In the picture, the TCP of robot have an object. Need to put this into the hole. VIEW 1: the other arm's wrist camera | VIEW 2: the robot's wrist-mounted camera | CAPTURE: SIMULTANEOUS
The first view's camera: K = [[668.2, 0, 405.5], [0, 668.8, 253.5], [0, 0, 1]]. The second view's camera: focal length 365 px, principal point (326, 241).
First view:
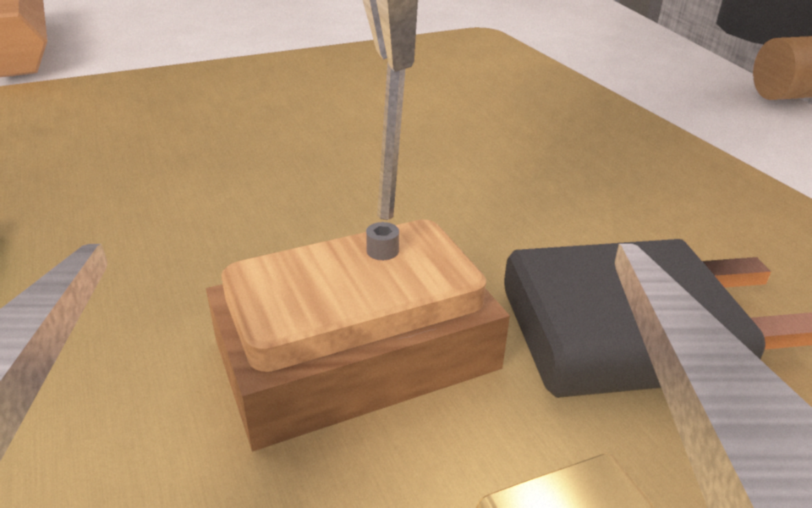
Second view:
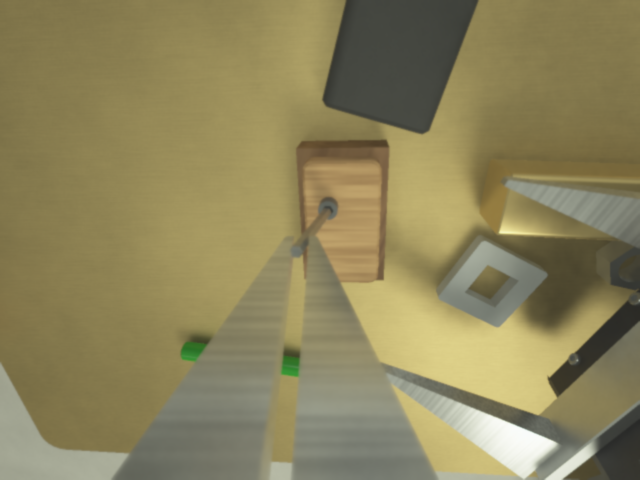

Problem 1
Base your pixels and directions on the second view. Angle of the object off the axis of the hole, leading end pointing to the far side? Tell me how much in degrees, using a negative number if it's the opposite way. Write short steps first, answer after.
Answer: Leading end at (326, 212)
30 mm back along its center line: (305, 239)
If it were straight, that would be at (317, 251)
The difference has a component of 8.9 px to the near side
At about 3.24 px/mm, that's 8.9 / 3.24 = 2.7 mm
Its back end leans asin(2.7 / 30) = 5° that way, so its leading end points to the far side
Final answer: 5
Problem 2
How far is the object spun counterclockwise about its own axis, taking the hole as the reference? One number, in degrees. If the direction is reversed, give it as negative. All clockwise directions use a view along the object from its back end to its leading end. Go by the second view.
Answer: -2
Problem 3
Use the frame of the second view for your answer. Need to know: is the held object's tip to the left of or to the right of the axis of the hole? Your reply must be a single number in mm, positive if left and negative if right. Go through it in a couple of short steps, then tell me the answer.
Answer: Leading end at (326, 212), hole at (327, 210)
Gap along the axis ≈ 3.2 mm
Pushed straight in, it lands at (327, 209)
Its miss has a component of 0.7 px left
Scale that way ≈ 2.79 px/mm
Offset = 0.7 / 2.79 = 0.3 mm
Final answer: 0.3
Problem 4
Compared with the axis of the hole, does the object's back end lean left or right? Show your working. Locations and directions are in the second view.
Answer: Leading end at (326, 212)
30 mm back along its center line: (305, 239)
If it were straight, that would be at (317, 251)
The difference has a component of 14.2 px left
At about 3.64 px/mm, that's 14.2 / 3.64 = 3.9 mm
Its back end leans asin(3.9 / 30) = 7° that way, so its leading end points right
Final answer: Left
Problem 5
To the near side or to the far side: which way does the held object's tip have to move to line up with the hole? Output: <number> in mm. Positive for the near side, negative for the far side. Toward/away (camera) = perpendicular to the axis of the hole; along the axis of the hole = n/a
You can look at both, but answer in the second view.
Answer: -0.6
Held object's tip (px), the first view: (385, 217)
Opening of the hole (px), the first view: (382, 230)
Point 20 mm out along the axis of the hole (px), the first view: (382, 145)
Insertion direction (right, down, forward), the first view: [-0.02, 0.82, 0.58]
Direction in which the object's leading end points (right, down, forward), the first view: [-0.08, 0.89, 0.45]
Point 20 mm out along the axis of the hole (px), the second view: (322, 233)
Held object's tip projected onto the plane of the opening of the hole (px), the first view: (385, 230)
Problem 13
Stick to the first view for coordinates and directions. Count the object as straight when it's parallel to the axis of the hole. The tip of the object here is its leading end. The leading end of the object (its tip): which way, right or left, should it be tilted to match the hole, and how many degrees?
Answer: Right, 4°
